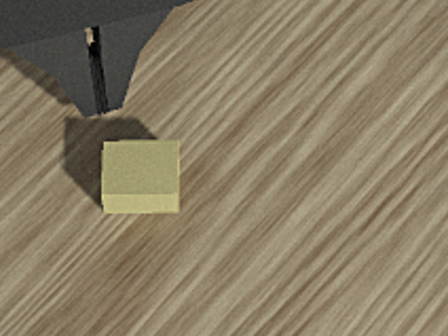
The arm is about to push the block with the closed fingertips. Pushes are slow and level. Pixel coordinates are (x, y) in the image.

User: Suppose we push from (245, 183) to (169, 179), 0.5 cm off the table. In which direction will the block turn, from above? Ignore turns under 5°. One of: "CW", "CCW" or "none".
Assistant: none
